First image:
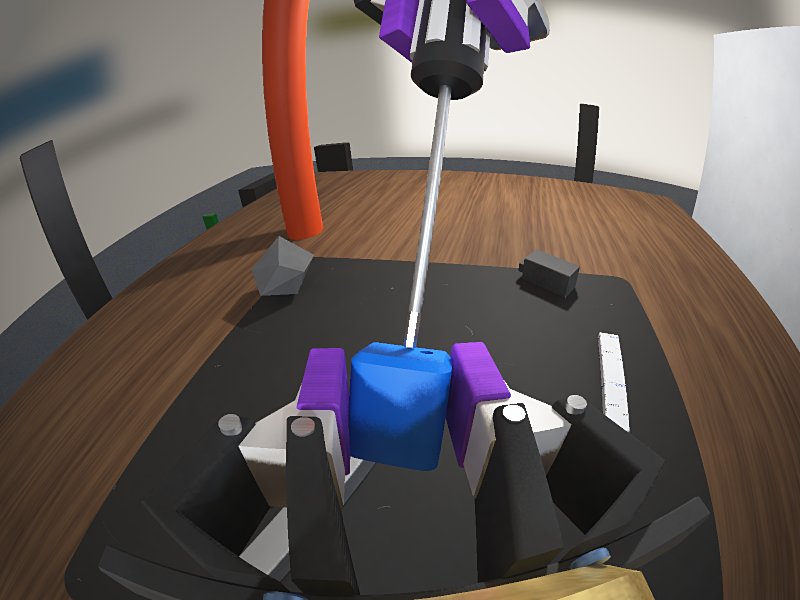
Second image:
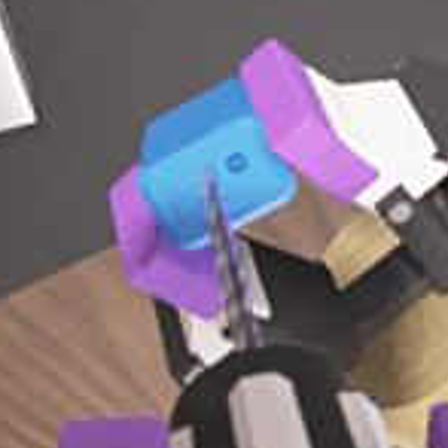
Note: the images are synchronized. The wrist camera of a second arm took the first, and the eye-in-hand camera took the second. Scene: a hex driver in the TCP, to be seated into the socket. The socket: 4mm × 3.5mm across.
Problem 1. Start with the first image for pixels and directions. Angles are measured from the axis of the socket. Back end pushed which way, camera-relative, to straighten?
Away from the camera.
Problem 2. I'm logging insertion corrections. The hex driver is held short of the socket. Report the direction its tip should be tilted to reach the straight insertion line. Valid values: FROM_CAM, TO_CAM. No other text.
TO_CAM
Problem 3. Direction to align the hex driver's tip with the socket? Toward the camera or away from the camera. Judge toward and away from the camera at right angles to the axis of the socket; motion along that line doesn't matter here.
Toward
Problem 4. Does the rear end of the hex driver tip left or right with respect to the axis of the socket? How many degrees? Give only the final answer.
3° right
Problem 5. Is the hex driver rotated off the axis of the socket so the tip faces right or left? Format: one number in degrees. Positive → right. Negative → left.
-3
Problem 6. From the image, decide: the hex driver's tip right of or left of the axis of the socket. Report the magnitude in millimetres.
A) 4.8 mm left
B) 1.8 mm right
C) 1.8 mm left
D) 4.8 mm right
A
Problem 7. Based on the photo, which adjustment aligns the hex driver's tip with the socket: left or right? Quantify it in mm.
4.8 mm right
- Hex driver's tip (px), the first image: (409, 347)
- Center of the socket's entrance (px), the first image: (426, 352)
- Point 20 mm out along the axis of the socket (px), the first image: (434, 277)
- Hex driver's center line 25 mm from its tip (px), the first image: (423, 255)
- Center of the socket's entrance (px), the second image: (236, 163)
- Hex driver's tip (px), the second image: (207, 171)
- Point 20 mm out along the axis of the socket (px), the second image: (241, 207)
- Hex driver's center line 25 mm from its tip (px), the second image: (220, 229)
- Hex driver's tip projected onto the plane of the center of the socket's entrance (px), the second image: (207, 170)
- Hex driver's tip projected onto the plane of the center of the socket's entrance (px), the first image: (409, 348)
